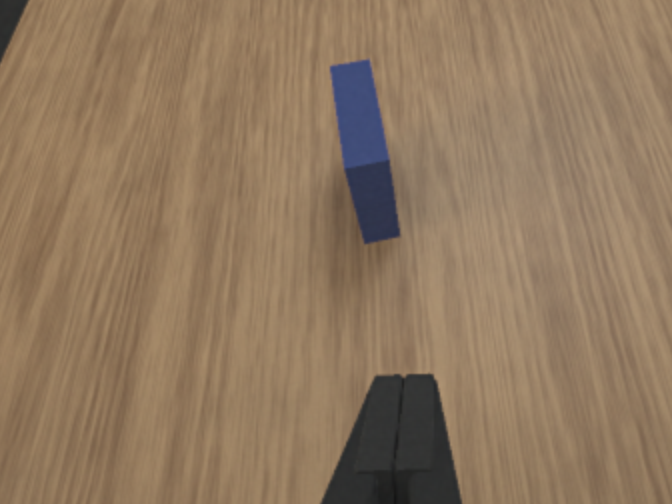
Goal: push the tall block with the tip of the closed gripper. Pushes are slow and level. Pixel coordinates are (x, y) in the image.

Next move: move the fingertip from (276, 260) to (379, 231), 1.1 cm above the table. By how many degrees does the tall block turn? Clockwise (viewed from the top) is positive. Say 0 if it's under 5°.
-22
